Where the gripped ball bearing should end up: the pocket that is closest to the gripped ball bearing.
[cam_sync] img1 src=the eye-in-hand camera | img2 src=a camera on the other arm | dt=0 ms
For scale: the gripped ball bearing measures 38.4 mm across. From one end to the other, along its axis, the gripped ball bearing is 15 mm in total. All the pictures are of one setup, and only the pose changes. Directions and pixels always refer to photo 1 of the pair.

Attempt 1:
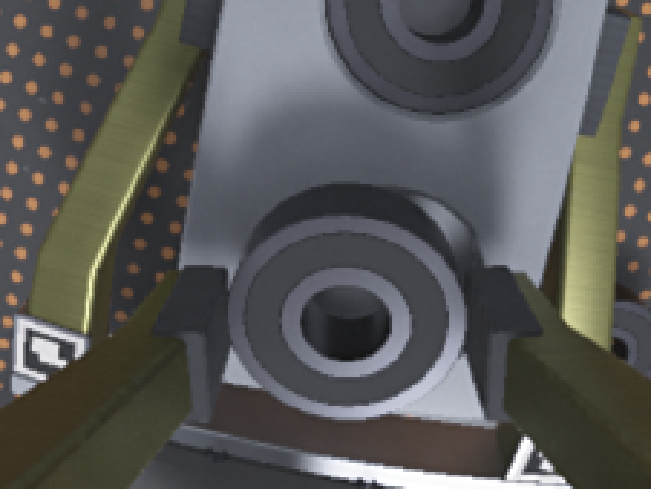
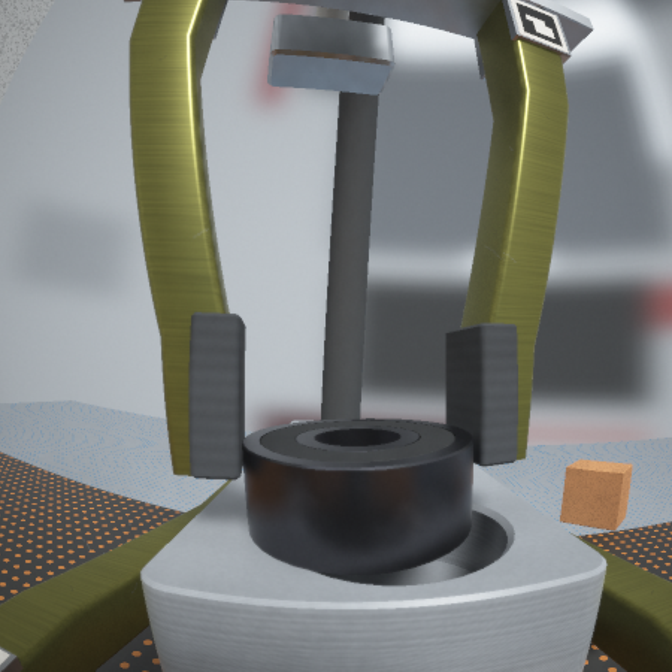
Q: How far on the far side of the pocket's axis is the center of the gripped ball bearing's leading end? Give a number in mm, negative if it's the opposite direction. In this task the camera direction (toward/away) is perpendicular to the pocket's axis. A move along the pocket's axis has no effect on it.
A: -3
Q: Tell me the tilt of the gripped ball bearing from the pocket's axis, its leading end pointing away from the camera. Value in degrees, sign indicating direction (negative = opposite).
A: -2
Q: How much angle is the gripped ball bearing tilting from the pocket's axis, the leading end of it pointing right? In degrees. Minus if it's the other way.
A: +2
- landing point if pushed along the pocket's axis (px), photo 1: (348, 281)
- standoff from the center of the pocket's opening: 1 mm

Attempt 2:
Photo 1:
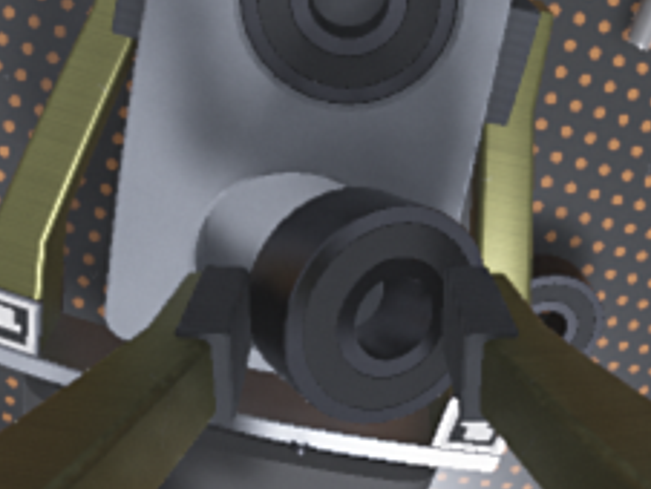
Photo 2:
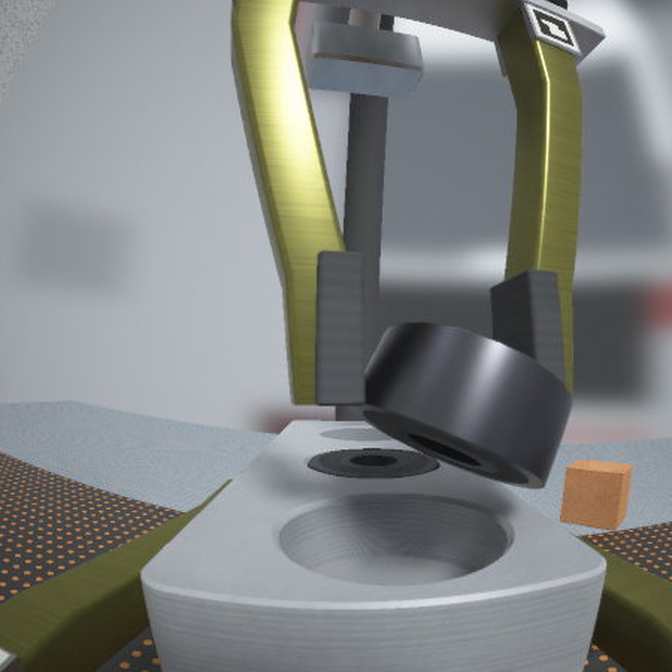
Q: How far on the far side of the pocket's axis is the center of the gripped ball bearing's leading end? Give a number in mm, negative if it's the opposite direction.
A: -3
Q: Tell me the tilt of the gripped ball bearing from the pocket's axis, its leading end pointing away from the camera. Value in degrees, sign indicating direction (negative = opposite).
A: +10
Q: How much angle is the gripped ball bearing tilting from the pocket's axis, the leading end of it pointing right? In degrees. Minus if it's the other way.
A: -28
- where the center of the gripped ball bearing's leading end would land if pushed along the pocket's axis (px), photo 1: (347, 260)
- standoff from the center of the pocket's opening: 13 mm

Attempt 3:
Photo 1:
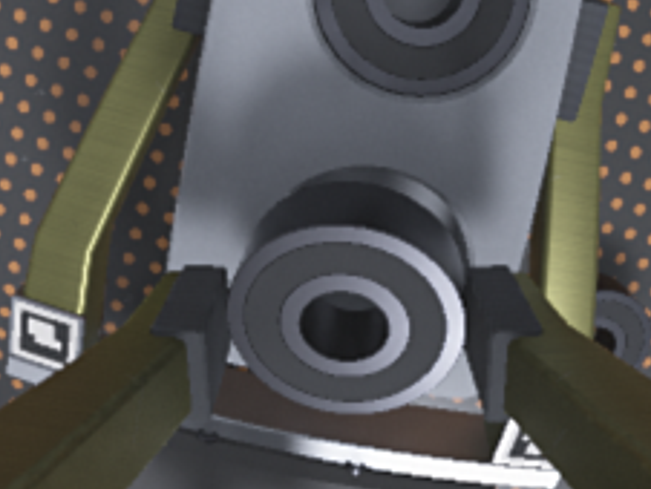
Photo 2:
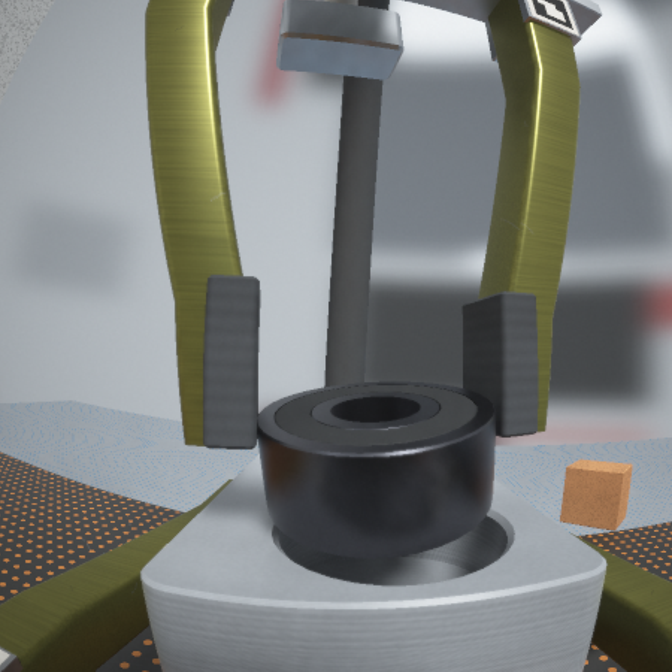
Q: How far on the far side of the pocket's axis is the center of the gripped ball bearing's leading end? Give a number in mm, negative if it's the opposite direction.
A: -2
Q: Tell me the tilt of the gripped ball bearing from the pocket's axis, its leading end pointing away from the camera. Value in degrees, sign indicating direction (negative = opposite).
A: -10
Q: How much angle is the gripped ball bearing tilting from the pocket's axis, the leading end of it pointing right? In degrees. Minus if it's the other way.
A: +6
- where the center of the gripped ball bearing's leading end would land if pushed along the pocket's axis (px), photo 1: (352, 264)
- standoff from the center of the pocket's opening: 6 mm

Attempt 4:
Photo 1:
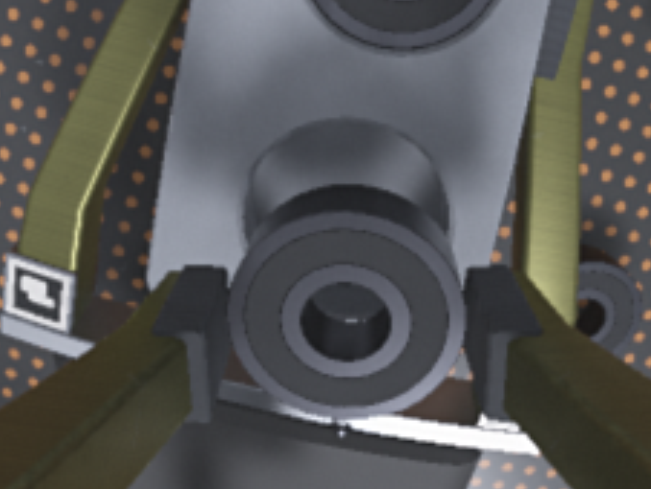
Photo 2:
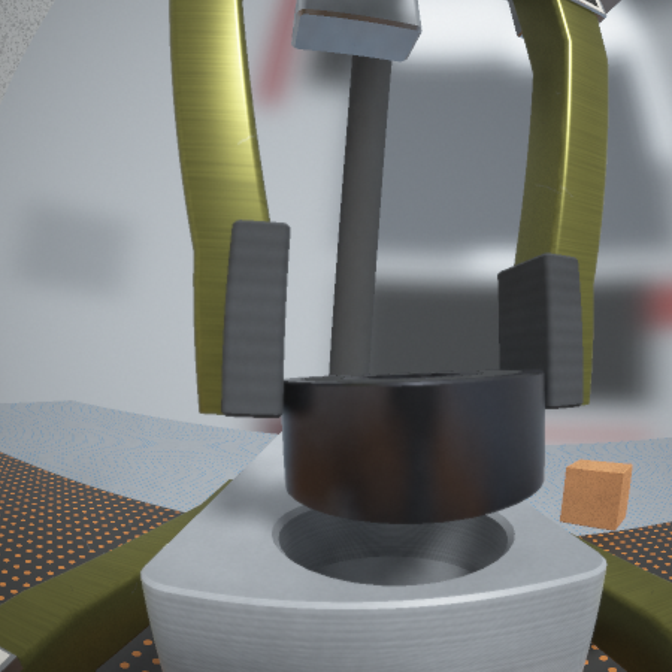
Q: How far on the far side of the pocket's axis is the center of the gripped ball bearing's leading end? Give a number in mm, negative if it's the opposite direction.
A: +8
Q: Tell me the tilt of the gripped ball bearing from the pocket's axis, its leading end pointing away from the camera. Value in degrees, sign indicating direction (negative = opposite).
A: 0
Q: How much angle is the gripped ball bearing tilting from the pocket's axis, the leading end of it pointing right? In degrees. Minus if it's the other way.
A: +2
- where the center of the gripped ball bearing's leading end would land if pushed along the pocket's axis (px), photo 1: (350, 261)
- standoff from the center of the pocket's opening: 12 mm

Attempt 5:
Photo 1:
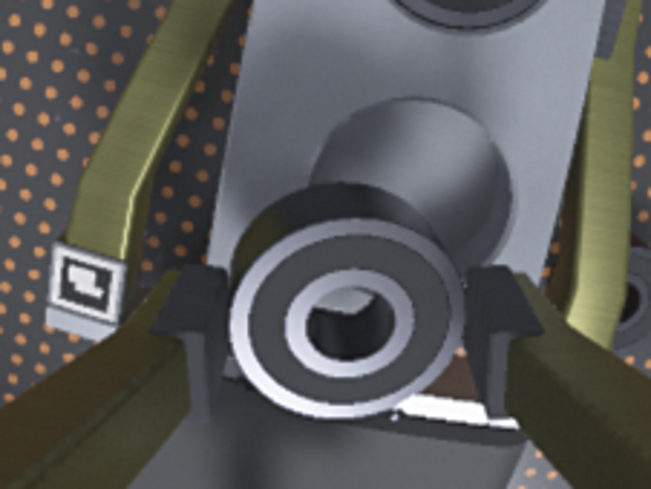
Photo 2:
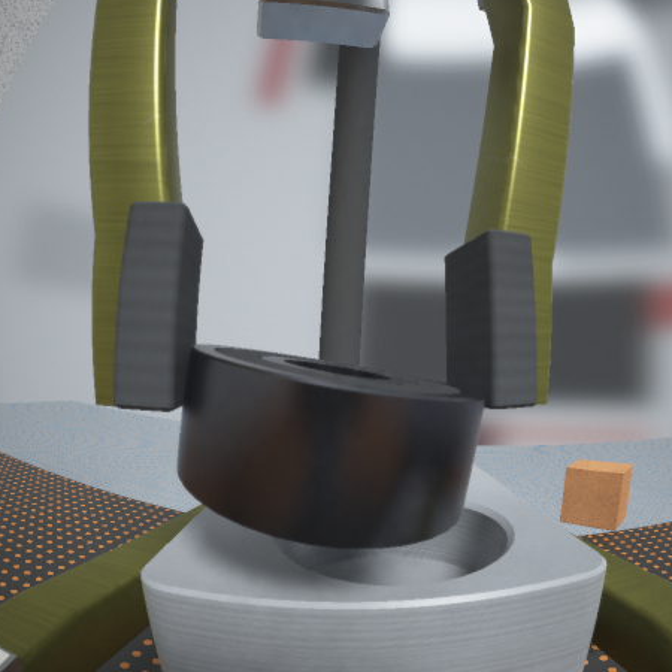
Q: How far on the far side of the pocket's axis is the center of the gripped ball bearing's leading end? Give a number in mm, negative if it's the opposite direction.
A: +9
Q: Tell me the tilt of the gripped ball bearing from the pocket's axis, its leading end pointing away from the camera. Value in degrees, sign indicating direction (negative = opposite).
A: -6
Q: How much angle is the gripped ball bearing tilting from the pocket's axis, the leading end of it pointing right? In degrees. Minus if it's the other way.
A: -8
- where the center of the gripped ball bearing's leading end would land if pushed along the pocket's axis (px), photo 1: (338, 256)
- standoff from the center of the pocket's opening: 13 mm

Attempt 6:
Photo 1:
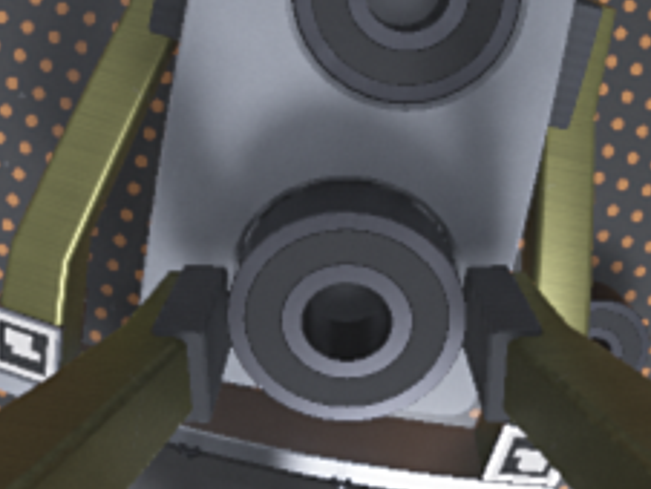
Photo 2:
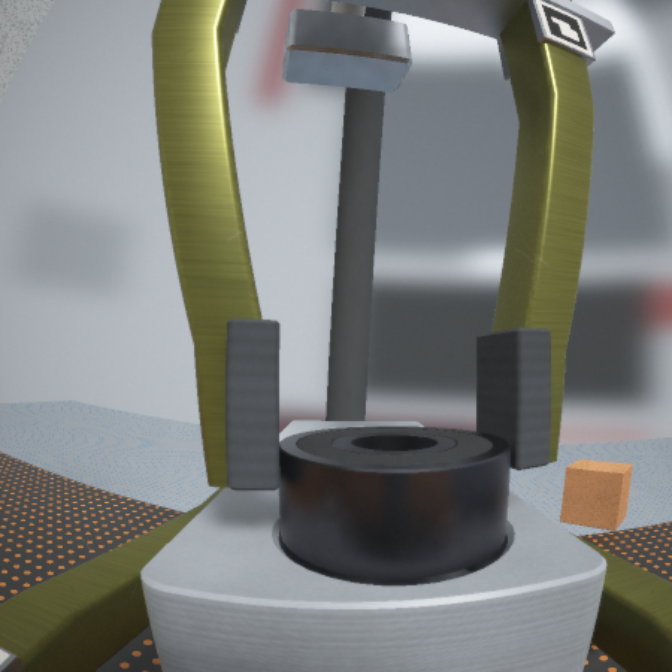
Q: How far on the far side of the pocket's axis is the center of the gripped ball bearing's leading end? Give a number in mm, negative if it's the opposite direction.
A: 0
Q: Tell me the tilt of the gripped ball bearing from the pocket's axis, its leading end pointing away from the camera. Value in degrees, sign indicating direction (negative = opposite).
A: 0
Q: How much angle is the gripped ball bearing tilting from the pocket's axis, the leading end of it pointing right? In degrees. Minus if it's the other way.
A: 0
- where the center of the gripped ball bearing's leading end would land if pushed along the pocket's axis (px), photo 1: (346, 285)
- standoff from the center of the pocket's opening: 0 mm
